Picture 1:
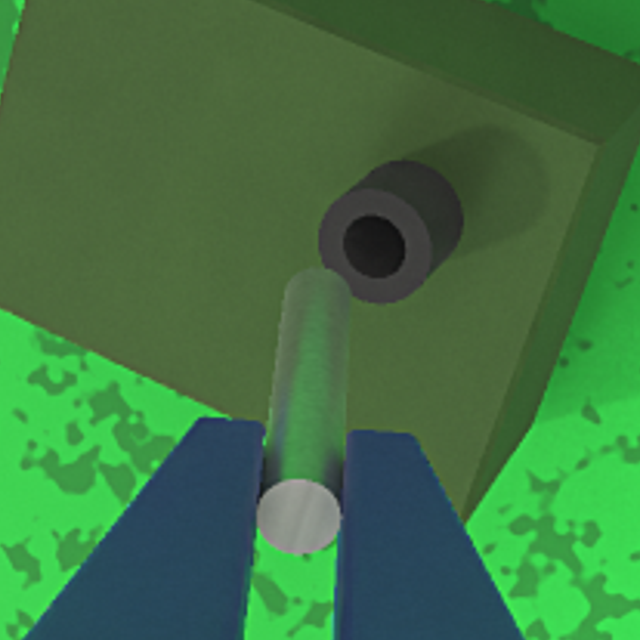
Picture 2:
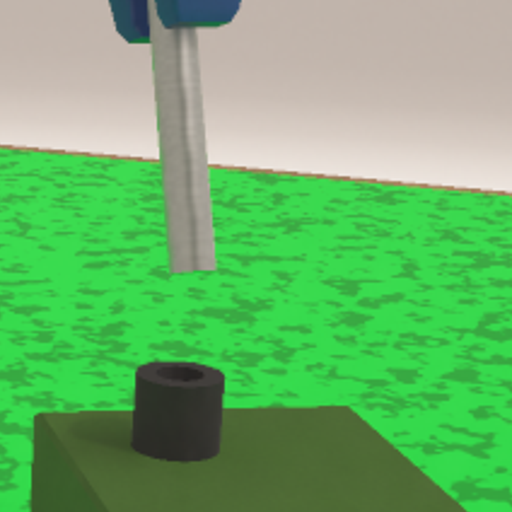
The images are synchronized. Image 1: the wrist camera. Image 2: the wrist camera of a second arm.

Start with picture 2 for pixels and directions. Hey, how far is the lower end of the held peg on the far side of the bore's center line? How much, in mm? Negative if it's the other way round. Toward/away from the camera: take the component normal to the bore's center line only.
0
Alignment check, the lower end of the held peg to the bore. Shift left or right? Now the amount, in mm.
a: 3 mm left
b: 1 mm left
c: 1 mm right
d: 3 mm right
b
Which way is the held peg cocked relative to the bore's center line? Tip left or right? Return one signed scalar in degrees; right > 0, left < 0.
8
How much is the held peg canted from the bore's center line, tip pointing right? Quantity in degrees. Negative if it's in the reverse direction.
8
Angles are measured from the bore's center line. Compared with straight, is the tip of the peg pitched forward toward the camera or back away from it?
The tip is pitched forward toward the camera.
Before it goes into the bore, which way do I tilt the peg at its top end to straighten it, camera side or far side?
Camera side
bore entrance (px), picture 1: (374, 246)
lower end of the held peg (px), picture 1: (317, 298)
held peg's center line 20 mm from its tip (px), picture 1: (309, 388)
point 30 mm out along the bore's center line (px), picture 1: (265, 348)
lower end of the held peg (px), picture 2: (192, 272)
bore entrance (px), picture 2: (180, 373)
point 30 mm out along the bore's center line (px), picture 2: (194, 168)
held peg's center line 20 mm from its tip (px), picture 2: (181, 131)
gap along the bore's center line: 15 mm
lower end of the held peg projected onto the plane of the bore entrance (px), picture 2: (185, 374)
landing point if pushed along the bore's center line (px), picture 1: (369, 250)
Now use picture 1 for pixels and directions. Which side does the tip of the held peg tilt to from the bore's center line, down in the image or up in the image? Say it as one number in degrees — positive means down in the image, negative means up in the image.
-3
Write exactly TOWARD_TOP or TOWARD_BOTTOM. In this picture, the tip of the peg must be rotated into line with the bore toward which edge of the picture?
TOWARD_BOTTOM
